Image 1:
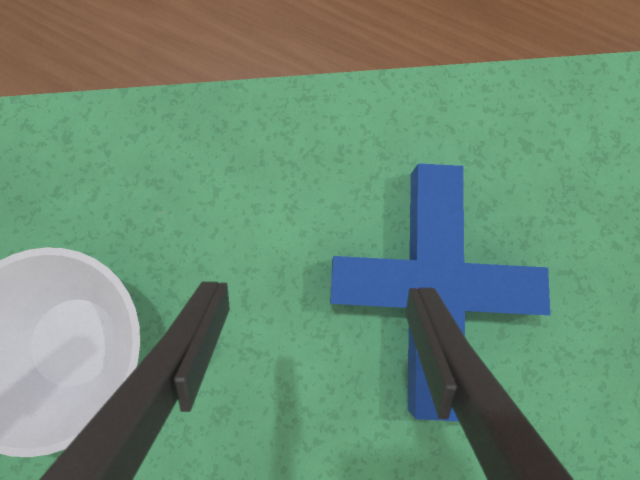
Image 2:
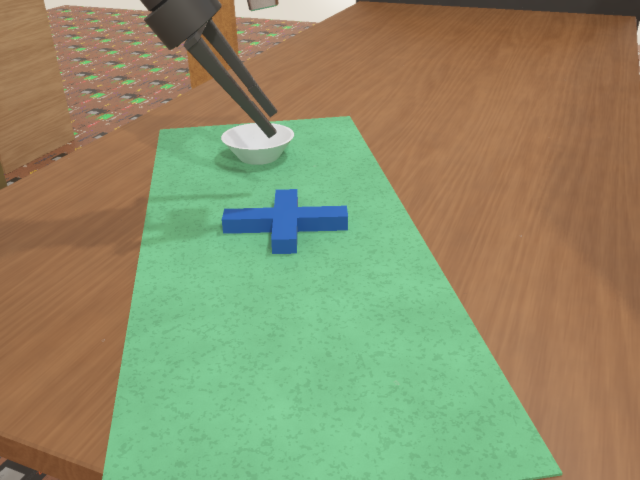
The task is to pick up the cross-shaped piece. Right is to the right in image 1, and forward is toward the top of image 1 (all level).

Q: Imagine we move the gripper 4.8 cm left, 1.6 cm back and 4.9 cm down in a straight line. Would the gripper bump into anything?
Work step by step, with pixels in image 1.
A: Path of the gripper's tip: (317, 298) to (205, 336)
Height above the table: 9.0 cm to 4.1 cm
Nothing is in the way.
Answer: No.
